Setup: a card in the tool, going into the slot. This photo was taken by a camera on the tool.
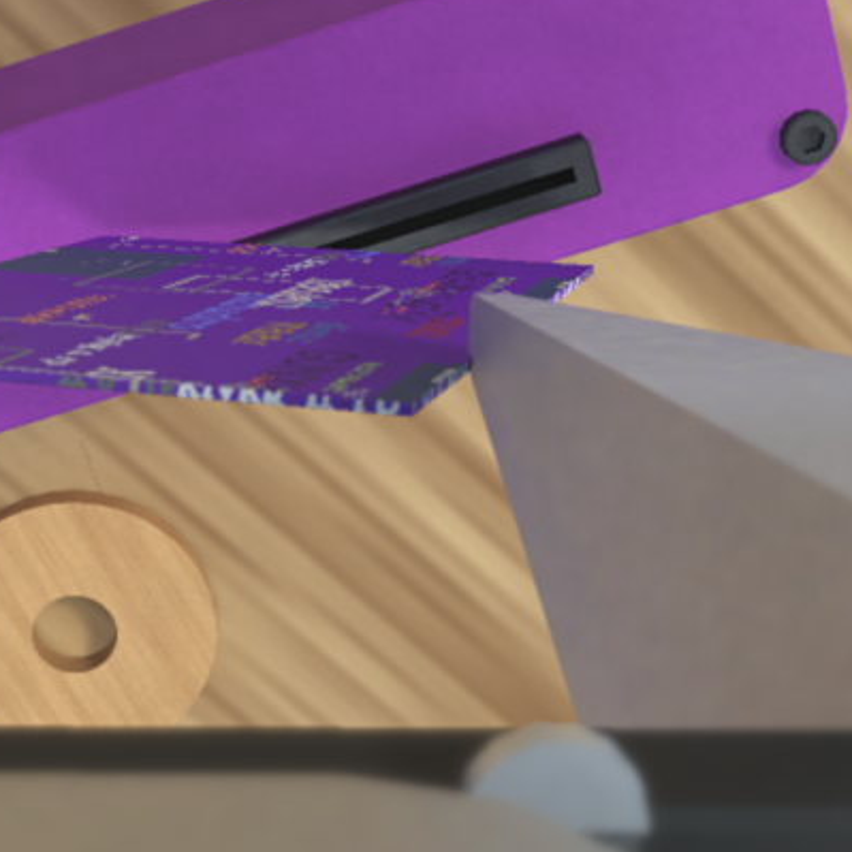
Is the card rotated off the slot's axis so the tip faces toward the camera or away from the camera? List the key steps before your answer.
Tip at (339, 253)
50 mm back along its center line: (192, 312)
If it were straight, that would be at (391, 406)
The difference has a component of 140.0 px toward the camera
At about 11.21 px/mm, that's 140.0 / 11.21 = 12.5 mm
Its tail end leans asin(12.5 / 50) = 14° that way, so its tip points away from the camera
So: away
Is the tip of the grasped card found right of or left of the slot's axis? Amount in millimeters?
0.0 mm
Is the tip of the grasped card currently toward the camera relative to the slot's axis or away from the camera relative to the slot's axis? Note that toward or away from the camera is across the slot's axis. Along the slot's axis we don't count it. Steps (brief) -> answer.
Tip at (339, 253), slot at (338, 248)
Gap along the axis ≈ 10.5 mm
Pushed straight in, it lands at (331, 229)
Its miss has a component of 19.7 px toward the camera
Scale that way ≈ 8.6 px/mm
Offset = 19.7 / 8.6 = 2.3 mm
So: toward
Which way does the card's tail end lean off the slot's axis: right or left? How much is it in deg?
left, 16 deg
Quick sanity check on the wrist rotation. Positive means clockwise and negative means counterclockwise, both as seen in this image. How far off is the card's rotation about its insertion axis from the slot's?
18°
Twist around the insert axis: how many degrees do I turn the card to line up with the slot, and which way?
18°, counterclockwise
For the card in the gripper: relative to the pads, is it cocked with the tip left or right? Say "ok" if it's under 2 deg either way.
right
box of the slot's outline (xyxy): [108, 167, 572, 326]
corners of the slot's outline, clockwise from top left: (108, 312), (568, 167), (572, 183), (113, 326)
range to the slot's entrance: 23.6 cm
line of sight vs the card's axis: 16 deg
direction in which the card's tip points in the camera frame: [0.33, -0.17, 0.93]
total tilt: 21 deg
